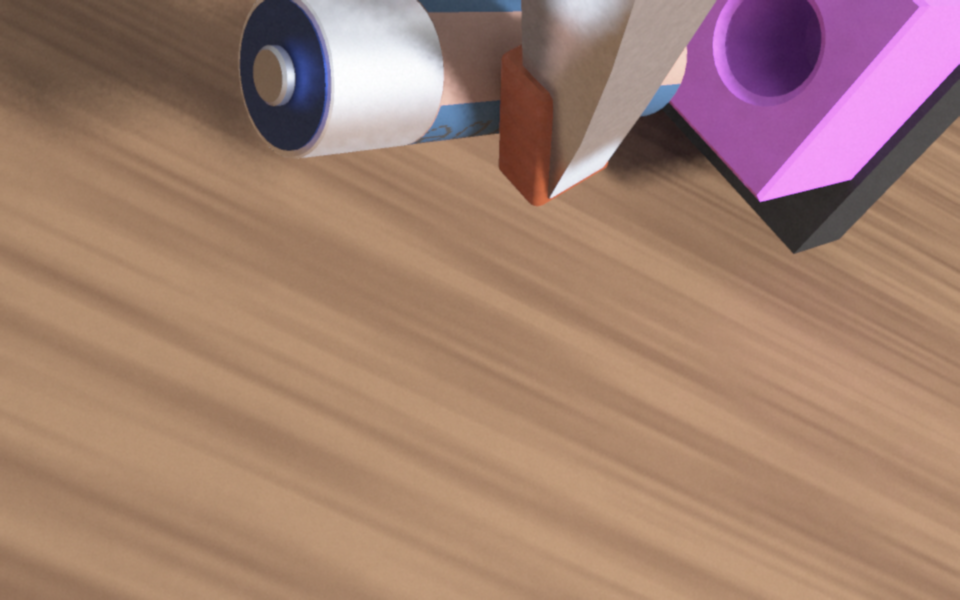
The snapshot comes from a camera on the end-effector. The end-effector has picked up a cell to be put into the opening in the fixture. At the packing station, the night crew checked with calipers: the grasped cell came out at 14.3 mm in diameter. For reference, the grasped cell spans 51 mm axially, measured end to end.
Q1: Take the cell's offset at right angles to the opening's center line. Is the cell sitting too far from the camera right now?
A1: No
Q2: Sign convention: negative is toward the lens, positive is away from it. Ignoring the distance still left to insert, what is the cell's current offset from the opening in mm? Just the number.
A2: -3.8
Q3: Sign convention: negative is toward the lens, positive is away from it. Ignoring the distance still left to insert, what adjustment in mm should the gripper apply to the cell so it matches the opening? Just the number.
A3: 3.8
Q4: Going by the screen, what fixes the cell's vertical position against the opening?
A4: Bring it higher
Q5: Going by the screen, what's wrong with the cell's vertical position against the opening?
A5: It's low
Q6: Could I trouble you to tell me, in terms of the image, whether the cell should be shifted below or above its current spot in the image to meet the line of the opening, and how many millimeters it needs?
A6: Above, 0.7 mm
